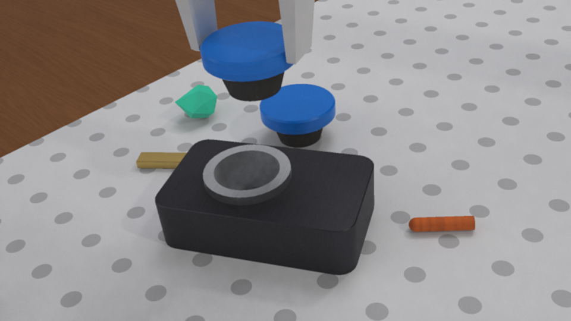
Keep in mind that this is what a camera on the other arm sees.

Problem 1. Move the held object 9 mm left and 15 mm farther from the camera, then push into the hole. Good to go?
No. That move goes the wrong way. Move the held object 9 mm left and 15 mm closer to the camera. Then guide it straight in.
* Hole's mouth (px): [246, 169]
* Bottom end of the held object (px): [254, 87]
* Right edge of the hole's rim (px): [279, 165]
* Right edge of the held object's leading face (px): [281, 84]
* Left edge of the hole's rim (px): [213, 174]
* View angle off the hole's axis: 54°
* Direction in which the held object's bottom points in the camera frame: [0.08, 0.81, 0.58]
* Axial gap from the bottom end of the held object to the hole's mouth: 36 mm
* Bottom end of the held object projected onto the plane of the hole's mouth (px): [262, 149]
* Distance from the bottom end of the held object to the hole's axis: 18 mm
